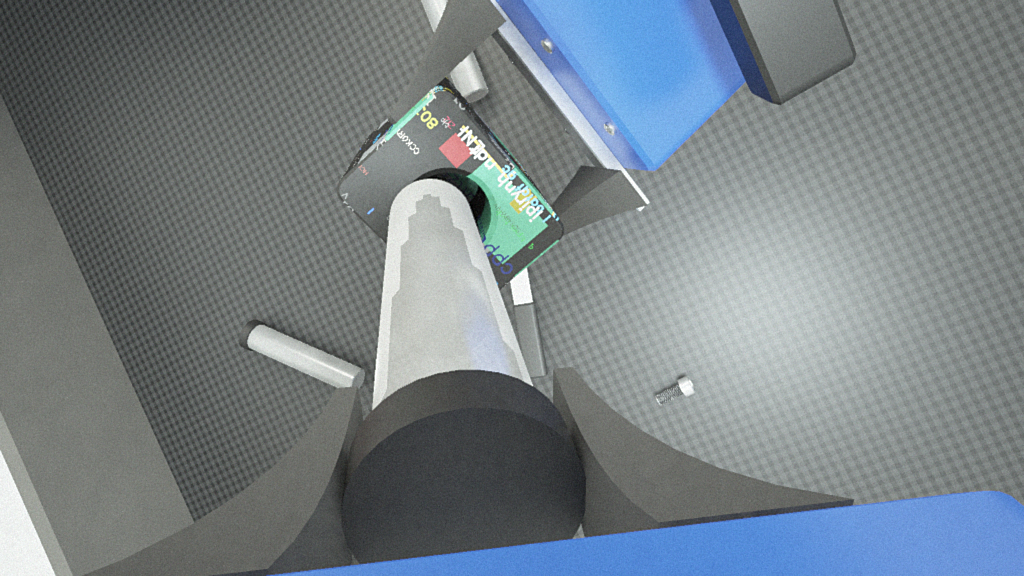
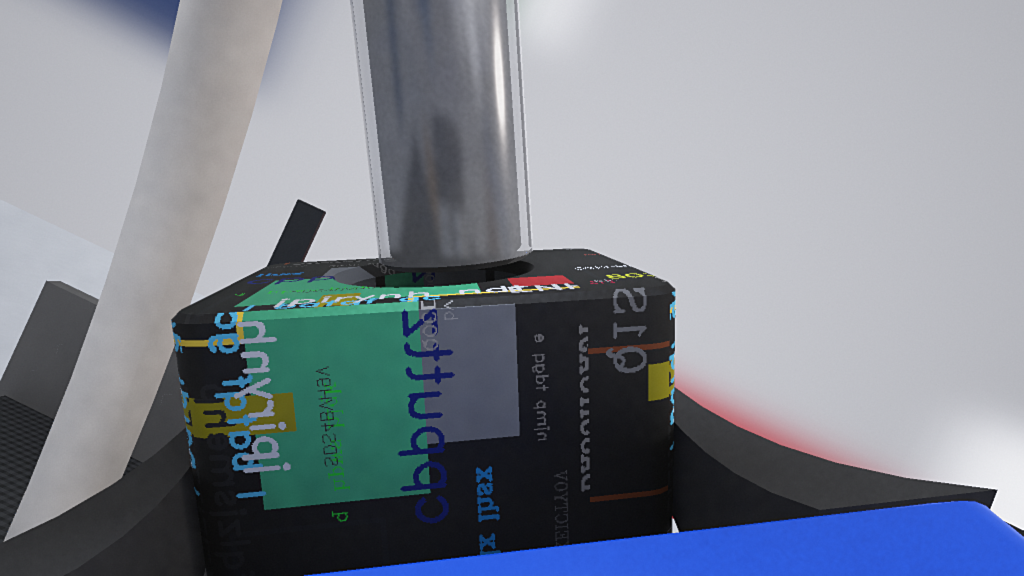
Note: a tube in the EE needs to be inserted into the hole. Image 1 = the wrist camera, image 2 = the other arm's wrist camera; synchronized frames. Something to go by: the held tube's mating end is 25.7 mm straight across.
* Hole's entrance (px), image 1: (448, 216)
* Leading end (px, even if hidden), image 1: (430, 218)
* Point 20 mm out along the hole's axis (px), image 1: (450, 235)
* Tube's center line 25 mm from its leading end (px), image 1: (434, 243)
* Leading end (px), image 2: (457, 259)
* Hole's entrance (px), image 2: (435, 270)
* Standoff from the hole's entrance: 0.9 mm
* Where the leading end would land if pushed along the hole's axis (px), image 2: (457, 265)
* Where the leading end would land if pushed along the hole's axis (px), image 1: (430, 217)
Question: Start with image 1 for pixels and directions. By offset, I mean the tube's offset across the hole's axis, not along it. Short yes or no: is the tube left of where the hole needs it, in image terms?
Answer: Yes
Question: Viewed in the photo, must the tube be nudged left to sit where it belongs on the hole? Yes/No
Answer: No
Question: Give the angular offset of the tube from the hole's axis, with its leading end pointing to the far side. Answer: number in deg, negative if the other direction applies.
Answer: -1
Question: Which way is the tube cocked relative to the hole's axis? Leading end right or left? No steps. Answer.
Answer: Left
